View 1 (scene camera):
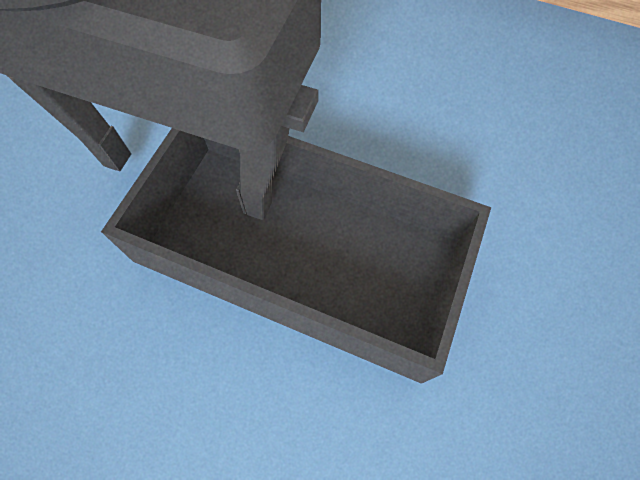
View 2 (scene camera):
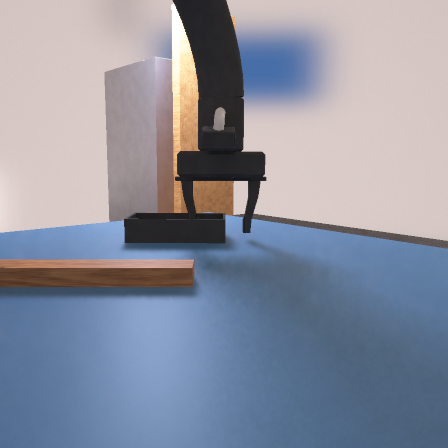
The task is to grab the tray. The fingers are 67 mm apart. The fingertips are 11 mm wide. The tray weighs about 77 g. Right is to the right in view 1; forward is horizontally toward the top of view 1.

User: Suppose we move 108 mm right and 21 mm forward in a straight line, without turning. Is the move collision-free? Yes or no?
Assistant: No
